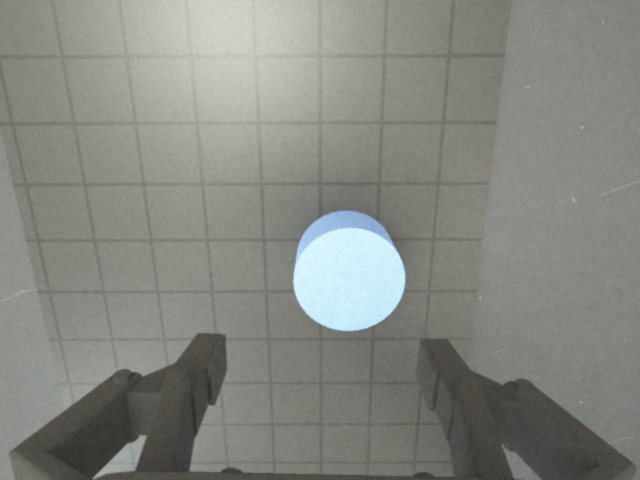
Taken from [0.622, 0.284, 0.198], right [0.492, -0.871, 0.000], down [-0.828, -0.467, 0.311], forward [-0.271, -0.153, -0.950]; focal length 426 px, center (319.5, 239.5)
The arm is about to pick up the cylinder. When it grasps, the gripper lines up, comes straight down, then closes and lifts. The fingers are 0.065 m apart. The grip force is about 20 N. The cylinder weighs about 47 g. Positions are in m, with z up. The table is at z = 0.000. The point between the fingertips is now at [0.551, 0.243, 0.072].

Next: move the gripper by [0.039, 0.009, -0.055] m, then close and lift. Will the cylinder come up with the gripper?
No.
